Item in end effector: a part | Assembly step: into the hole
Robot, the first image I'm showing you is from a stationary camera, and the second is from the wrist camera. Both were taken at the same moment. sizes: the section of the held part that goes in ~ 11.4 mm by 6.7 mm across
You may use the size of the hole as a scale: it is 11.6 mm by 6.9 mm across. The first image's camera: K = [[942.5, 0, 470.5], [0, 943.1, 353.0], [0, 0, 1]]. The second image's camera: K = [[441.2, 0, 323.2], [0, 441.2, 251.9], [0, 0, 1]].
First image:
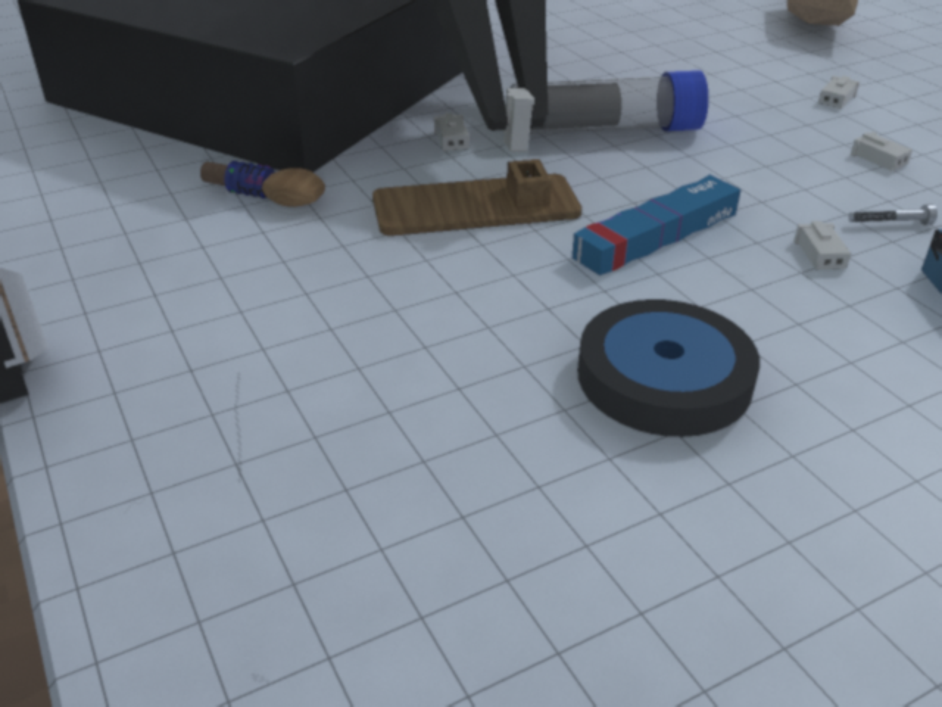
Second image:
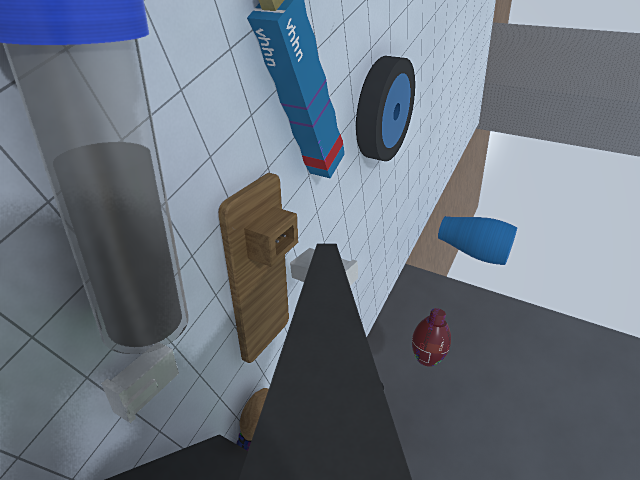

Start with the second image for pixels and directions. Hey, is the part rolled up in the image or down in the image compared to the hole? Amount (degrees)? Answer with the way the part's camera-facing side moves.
0°
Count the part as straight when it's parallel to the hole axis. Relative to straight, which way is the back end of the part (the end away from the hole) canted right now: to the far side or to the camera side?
Camera side
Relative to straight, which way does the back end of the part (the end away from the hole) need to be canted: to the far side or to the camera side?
Far side
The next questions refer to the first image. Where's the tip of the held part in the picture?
(515, 146)
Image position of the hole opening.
(529, 170)
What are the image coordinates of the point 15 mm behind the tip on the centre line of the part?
(519, 106)
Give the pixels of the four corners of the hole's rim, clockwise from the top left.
(516, 163), (534, 162), (541, 176), (523, 178)
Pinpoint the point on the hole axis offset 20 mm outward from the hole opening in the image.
(531, 119)
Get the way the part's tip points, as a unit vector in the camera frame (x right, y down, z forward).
[-0.07, 0.85, 0.52]
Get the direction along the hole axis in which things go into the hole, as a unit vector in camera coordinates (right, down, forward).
[-0.01, 0.79, 0.62]
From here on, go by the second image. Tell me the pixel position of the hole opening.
(285, 240)
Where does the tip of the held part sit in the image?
(300, 262)
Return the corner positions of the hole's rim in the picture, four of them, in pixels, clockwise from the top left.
(275, 239), (293, 224), (294, 240), (276, 256)
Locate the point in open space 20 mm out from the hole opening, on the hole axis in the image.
(334, 256)
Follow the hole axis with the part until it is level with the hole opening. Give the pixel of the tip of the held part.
(280, 255)
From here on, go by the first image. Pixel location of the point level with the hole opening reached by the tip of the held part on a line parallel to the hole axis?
(514, 167)
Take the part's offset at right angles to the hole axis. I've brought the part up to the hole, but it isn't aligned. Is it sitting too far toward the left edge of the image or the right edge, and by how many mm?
The left edge, 5 mm
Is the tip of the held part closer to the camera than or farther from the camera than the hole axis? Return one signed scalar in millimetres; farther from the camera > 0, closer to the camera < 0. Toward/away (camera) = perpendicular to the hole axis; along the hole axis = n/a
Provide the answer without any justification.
+2
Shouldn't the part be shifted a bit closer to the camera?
Yes
